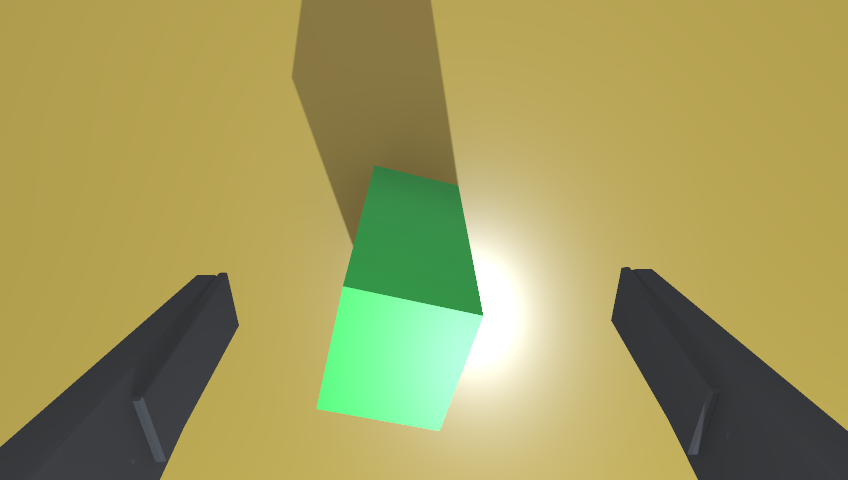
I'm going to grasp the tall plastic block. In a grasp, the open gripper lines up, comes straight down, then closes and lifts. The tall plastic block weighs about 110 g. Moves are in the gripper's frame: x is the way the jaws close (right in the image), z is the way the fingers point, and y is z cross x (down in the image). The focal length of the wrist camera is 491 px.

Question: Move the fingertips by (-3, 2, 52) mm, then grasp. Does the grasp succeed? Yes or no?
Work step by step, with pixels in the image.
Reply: Open fingertips: (280, 216) and (550, 213)
Their height above the table: 39 mm
Way in: clear.
The fingers overlap it by 50 mm from their tips.
Width at the pads: 35 mm
Once gripped, the pads press on it about 10° from head-on.
Weight: about 110 g
Center of mass: (401, 275), 19 mm horizontally from the middle of where it's gripped
The pads can hold that.
Answer: Yes
